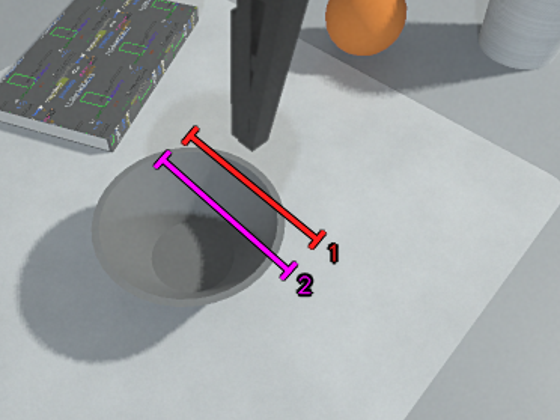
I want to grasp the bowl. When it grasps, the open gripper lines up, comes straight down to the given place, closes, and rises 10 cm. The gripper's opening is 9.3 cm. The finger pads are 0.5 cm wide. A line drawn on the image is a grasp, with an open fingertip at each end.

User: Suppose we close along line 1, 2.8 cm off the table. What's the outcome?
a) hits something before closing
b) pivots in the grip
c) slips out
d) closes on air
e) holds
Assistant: c
